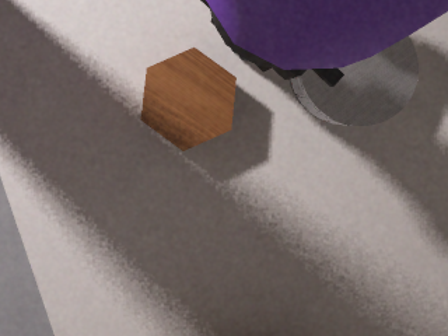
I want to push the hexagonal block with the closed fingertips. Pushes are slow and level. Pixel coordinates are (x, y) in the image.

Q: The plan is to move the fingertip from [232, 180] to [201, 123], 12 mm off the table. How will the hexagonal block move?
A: It slides along with almost no turn.
